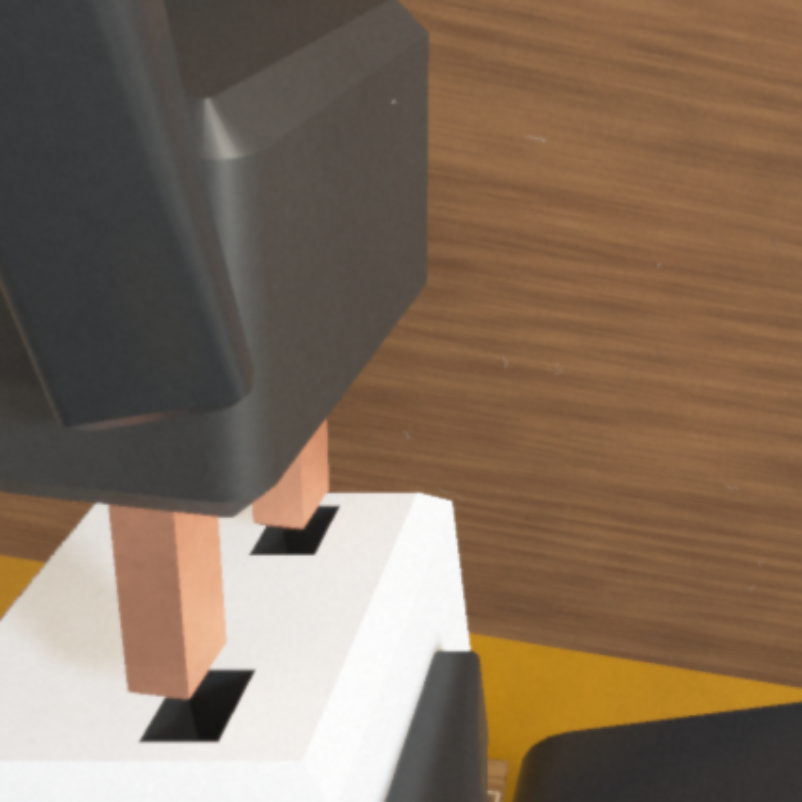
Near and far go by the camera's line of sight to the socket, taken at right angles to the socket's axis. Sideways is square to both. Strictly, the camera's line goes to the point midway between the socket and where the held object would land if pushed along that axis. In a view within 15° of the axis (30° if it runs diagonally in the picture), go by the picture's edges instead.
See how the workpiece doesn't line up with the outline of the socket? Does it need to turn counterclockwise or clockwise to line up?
counterclockwise
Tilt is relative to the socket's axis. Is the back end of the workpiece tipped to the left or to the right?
right
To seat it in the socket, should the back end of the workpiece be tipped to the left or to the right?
left
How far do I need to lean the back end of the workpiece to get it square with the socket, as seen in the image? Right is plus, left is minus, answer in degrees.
-7°
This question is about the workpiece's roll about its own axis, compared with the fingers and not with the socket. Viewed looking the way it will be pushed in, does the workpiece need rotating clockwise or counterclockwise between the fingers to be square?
counterclockwise
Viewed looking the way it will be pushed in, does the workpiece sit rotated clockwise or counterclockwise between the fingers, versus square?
clockwise
